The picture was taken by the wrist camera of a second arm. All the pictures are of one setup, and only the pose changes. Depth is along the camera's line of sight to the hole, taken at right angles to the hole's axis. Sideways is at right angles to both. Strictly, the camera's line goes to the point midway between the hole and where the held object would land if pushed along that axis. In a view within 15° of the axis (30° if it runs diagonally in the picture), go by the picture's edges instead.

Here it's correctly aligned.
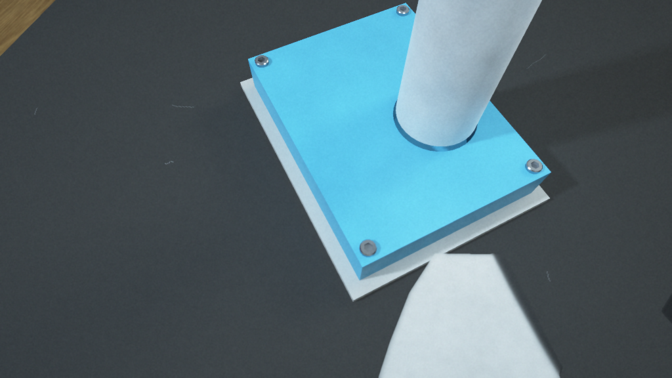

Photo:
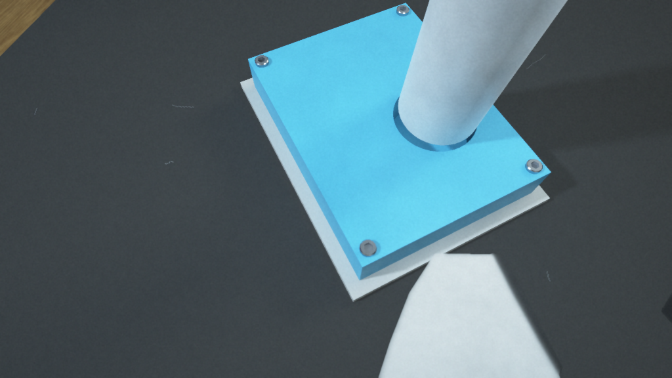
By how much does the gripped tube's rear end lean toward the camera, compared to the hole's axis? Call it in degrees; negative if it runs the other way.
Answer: +6.0
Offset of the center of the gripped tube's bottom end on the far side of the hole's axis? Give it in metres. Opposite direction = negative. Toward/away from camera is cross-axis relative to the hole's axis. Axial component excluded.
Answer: +0.0007
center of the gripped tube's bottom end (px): (439, 108)
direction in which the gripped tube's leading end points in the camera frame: [-0.03, 0.35, 0.94]

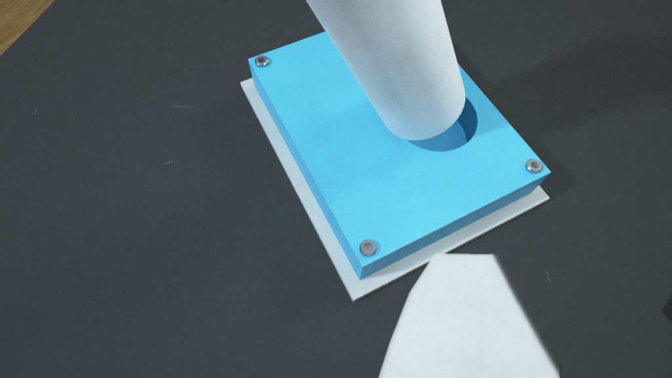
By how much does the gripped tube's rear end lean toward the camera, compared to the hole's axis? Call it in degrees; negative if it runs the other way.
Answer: +12.4
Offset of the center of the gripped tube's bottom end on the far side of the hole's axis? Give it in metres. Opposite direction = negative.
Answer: -0.0033
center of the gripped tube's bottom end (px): (421, 102)
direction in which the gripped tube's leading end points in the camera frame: [0.41, 0.36, 0.83]

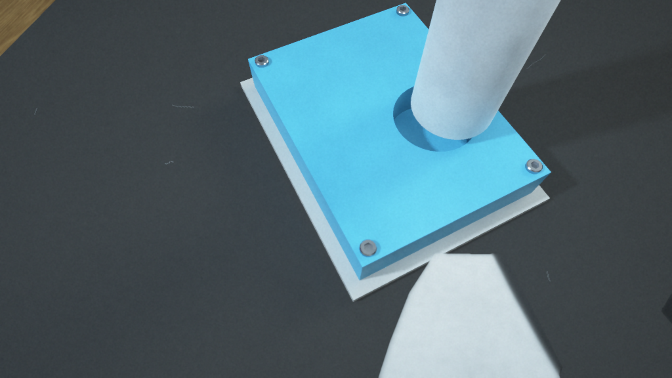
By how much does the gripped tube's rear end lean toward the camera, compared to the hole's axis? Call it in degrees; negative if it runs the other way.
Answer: 0.0
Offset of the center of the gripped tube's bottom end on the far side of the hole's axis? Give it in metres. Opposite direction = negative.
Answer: +0.0037
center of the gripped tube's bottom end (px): (451, 105)
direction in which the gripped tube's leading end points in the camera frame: [-0.01, 0.46, 0.89]

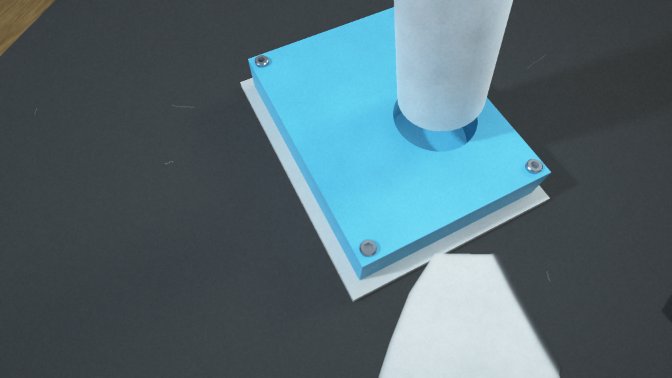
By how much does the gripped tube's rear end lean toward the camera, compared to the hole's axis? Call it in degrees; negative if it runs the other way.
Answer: +4.6
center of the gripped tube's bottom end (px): (440, 95)
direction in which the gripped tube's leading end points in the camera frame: [0.16, 0.43, 0.89]

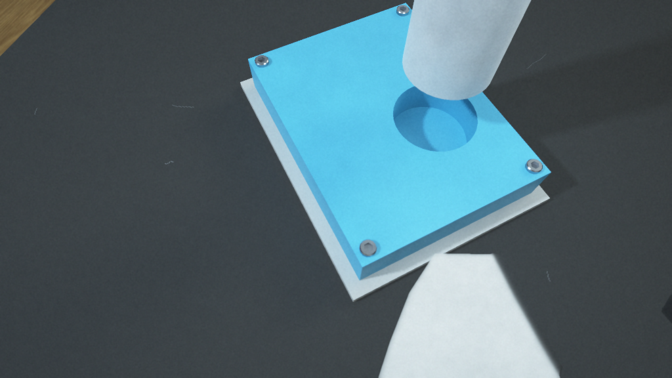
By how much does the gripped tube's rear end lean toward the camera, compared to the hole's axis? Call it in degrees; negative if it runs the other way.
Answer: -0.2
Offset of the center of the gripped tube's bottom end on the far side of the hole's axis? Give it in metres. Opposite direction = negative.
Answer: +0.0048
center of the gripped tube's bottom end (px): (447, 64)
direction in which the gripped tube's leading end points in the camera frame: [-0.01, 0.46, 0.89]

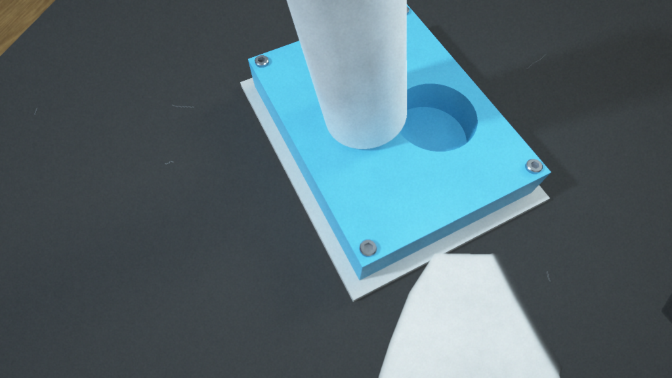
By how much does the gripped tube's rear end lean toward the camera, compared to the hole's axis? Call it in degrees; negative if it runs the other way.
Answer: +4.1
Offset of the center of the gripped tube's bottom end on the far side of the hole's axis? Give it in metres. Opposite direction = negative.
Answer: -0.0096
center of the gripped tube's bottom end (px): (365, 113)
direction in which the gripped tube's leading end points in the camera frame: [0.16, 0.43, 0.89]

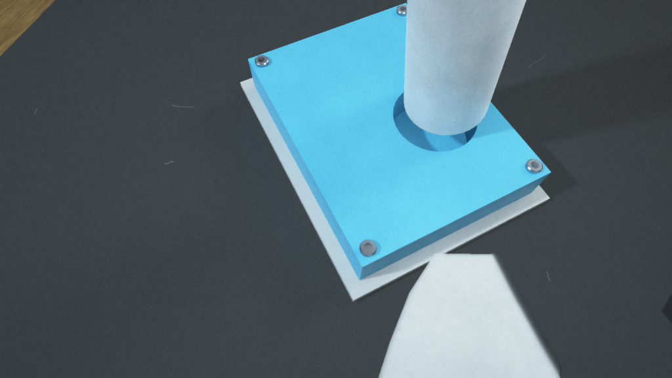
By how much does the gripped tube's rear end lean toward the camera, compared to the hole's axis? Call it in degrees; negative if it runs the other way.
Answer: +5.7
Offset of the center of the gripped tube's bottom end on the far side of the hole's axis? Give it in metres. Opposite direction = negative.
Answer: +0.0043
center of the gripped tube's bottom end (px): (445, 99)
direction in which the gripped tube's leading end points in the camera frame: [0.13, 0.41, 0.90]
